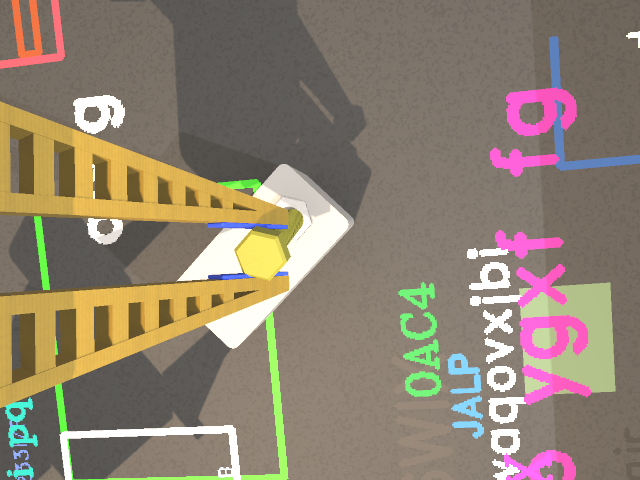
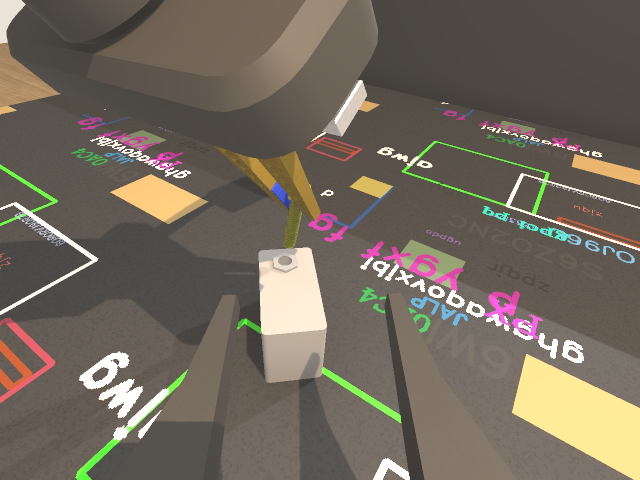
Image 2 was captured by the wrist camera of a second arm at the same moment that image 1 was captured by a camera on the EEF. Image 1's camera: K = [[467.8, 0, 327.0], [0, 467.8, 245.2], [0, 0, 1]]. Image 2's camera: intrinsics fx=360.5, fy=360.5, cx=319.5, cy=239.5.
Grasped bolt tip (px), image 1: (293, 219)
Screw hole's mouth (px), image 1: (288, 218)
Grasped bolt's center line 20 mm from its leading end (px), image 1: (281, 232)
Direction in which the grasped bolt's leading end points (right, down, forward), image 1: [0.12, -0.26, 0.96]
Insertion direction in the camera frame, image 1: [0.10, -0.07, 0.99]
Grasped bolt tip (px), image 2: (289, 244)
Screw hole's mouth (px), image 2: (285, 260)
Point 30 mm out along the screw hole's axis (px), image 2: (284, 223)
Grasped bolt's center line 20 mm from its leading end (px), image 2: (293, 221)
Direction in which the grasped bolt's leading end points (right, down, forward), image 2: [-0.19, 0.67, 0.71]
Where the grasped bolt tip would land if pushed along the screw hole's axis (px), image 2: (289, 257)
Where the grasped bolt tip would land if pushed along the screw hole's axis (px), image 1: (298, 219)
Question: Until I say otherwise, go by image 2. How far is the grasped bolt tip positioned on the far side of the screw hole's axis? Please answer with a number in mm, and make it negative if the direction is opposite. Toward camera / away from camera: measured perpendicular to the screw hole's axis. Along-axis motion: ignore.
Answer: 3
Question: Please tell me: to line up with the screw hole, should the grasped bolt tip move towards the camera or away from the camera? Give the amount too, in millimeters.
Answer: Towards, 3 mm
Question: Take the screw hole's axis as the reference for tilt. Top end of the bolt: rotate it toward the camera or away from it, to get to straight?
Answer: Away
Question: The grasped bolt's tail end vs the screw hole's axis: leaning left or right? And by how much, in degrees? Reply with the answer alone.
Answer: Right, 7.5°
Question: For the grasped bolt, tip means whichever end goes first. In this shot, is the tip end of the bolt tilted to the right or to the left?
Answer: It's tilted to the left.
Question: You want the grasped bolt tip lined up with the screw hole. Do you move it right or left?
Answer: Left
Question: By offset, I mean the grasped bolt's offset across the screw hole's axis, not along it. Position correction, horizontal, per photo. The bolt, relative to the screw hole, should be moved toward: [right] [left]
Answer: Left
